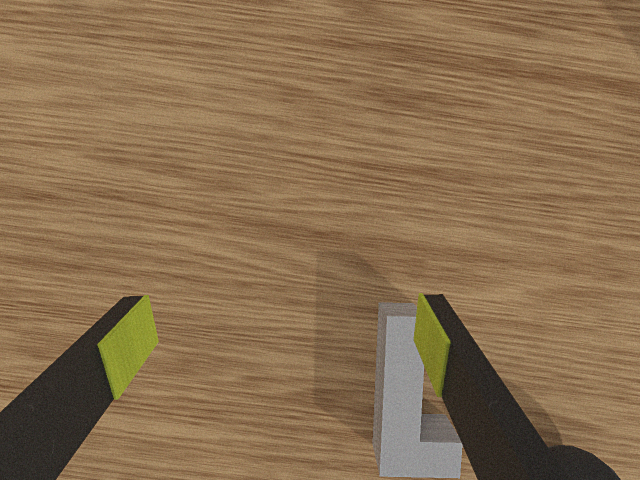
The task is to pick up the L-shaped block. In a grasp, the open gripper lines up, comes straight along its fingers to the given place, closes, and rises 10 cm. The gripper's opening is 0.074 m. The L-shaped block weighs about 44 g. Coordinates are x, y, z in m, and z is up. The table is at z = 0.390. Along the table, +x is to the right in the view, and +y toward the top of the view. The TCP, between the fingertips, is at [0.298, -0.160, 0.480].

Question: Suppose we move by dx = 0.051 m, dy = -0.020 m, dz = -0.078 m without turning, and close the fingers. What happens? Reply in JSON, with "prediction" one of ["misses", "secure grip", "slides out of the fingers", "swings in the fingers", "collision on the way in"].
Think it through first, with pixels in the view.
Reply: Open fingertips: [327, 305] and [468, 304]
Their height above the table: 0.012 m
Way in: clear.
The fingers overlap it by 0.014 m from their tips.
Width at the pads: 0.018 m
Once gripped, the pads press on it head-on.
Weight: about 44 g
Center of mass: [404, 398]
The pads can hold that.
Answer: {"prediction": "secure grip"}

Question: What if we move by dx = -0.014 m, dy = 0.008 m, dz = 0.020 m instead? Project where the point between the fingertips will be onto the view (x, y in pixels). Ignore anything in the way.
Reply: [210, 311]

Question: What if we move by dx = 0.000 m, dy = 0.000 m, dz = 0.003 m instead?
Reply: [283, 322]
